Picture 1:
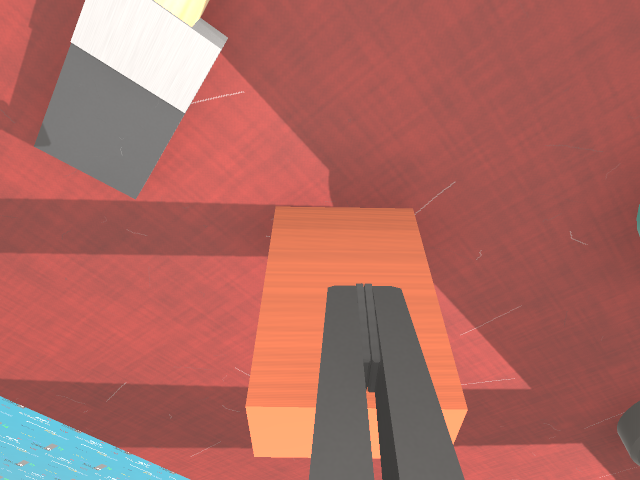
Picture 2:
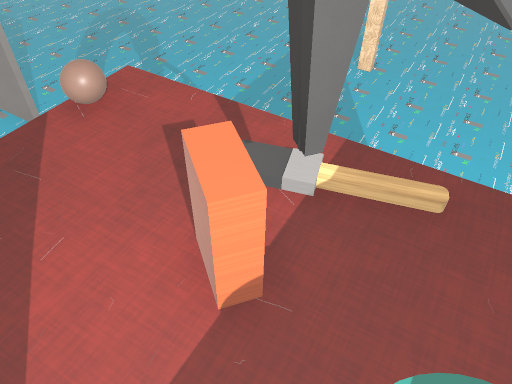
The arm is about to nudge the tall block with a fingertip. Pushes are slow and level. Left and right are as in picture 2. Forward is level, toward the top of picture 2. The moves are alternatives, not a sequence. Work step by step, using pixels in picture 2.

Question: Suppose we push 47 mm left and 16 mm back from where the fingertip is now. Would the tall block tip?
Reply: Center of mass: [224, 218]
Path: [307, 148] to [221, 166]
The push is 87 mm up, and the edge of the base is 14 mm past the center of mass.
Tipping takes table friction over about 0.2, and most tables have more.
Answer: Yes

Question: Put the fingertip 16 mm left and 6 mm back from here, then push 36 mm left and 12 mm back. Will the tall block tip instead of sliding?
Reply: Center of mass: [224, 218]
Path: [279, 153] to [212, 167]
The push is 88 mm up, and the edge of the base is 14 mm past the center of mass.
Tipping takes table friction over about 0.2, and most tables have more.
Answer: Yes
